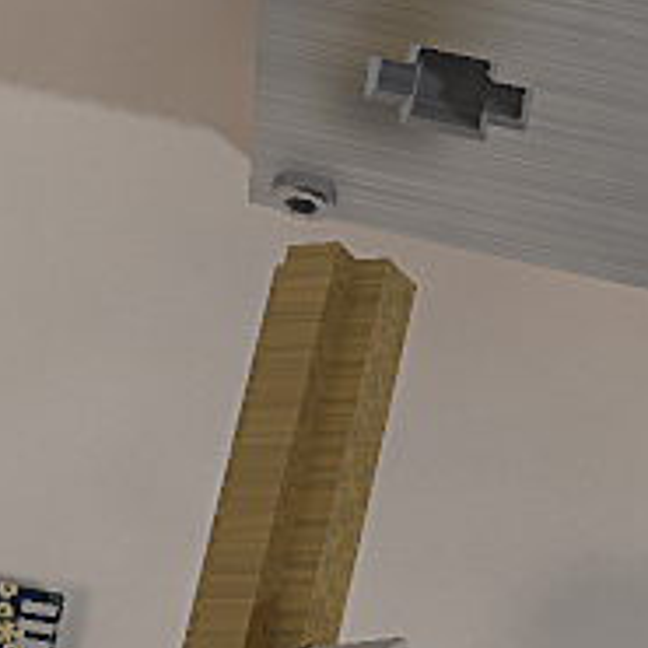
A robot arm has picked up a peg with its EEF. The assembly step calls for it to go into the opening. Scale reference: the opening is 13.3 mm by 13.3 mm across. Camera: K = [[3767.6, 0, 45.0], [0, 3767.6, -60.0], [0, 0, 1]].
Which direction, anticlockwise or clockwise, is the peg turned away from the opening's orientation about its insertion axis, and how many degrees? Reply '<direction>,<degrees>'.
anticlockwise,32

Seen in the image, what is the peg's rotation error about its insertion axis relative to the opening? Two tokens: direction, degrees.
anticlockwise 32

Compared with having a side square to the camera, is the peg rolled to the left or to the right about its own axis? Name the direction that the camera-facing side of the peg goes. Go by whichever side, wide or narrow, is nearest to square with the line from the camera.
left

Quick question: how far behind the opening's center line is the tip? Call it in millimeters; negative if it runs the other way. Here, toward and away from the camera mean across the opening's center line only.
23

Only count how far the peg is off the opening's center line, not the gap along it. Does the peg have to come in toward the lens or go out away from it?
in

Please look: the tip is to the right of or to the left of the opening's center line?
left

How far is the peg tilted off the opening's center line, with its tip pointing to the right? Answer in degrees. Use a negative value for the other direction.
0

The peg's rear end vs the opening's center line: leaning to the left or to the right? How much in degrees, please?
0°

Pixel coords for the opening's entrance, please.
(448, 94)

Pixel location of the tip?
(345, 275)

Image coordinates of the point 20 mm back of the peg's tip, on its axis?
(300, 468)

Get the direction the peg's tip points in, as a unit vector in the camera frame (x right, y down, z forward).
[0.24, -0.83, 0.50]

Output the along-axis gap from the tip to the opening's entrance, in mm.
9

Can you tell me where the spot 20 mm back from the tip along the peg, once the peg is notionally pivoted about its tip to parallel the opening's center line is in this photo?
(299, 468)

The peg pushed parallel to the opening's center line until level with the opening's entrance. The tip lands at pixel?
(365, 193)
